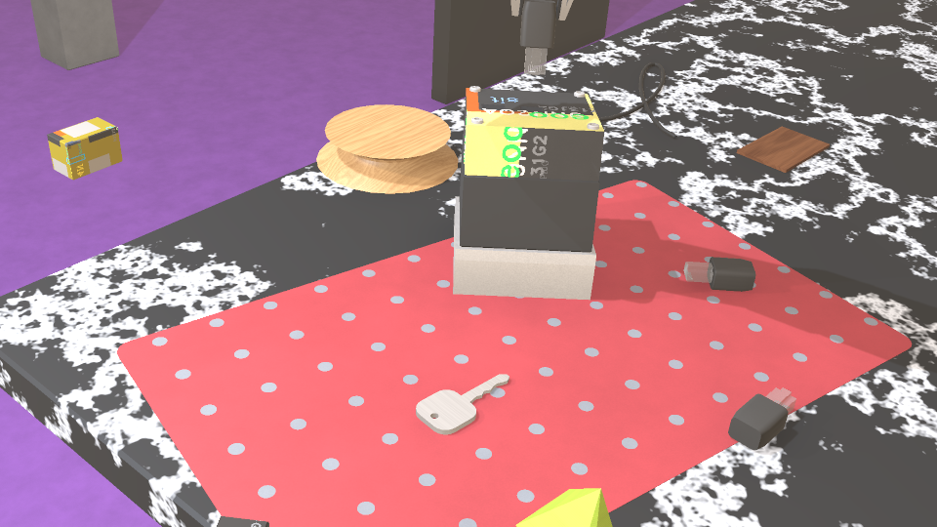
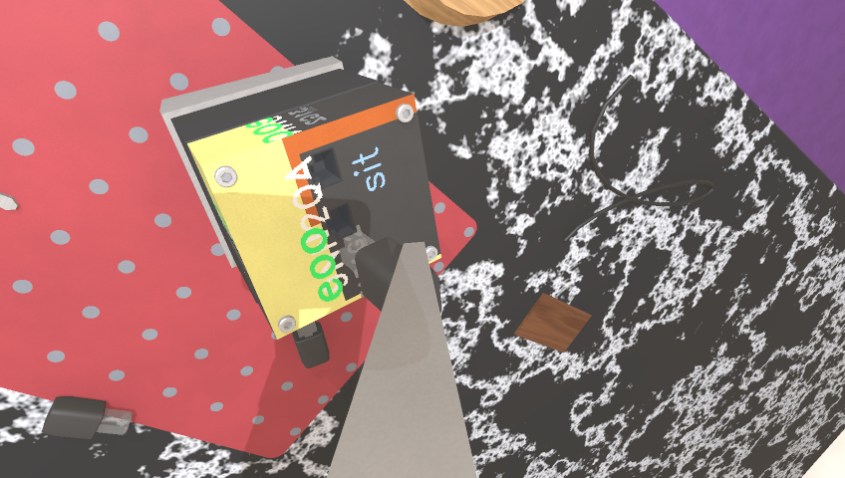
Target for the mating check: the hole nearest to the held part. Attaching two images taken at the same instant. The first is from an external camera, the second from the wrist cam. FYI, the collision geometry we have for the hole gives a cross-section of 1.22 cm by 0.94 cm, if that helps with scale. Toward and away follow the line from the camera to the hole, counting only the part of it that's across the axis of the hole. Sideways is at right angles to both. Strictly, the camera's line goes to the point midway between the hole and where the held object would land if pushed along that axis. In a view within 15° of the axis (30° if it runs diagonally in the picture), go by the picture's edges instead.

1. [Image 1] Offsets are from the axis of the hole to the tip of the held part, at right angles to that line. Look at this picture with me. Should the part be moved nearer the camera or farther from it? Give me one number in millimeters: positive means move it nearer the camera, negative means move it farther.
-5 mm
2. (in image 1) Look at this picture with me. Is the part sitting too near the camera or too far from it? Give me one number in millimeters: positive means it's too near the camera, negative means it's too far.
+5 mm
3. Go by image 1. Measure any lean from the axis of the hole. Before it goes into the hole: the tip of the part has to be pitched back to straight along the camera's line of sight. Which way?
Away from the lens
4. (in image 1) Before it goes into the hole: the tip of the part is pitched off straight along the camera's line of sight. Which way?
Toward the lens
